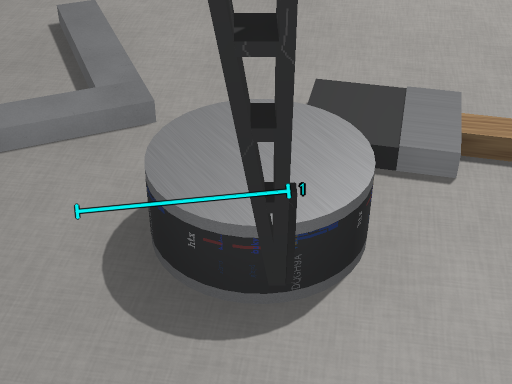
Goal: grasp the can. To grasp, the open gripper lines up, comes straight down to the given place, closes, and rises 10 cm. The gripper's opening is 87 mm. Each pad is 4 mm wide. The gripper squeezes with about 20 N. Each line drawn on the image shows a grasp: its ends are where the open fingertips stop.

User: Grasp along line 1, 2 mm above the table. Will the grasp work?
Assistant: No
